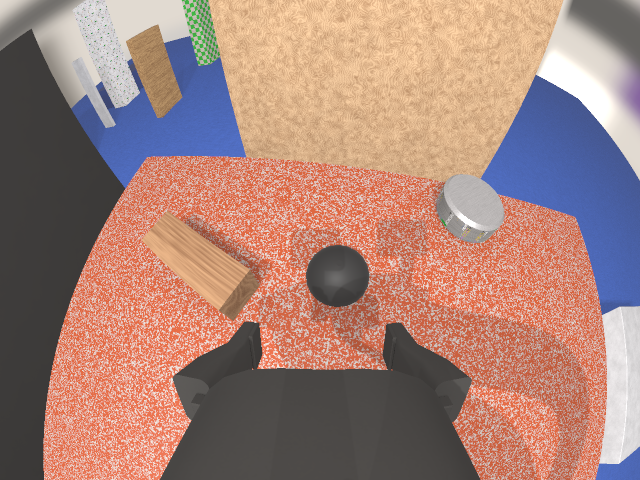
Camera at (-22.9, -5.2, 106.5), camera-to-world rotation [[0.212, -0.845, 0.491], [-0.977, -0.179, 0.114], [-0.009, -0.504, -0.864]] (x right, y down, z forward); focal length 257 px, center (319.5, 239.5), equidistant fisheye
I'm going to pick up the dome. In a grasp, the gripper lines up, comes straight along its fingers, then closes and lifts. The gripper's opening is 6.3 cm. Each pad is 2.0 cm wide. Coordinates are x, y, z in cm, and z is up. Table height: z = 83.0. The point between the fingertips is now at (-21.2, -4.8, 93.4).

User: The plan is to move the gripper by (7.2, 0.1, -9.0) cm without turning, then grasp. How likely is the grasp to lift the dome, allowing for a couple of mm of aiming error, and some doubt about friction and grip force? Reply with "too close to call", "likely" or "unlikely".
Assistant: too close to call
